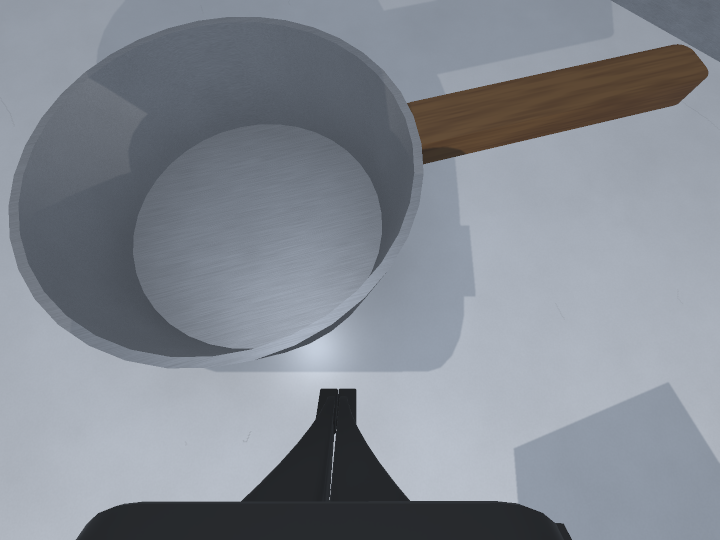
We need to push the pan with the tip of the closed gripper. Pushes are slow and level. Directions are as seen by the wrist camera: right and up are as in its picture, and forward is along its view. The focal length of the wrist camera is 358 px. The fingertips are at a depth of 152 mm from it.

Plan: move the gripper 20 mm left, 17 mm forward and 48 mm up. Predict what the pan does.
It slides along with almost no turn.

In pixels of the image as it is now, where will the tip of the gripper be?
(297, 279)

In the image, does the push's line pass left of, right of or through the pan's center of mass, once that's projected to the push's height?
Through it
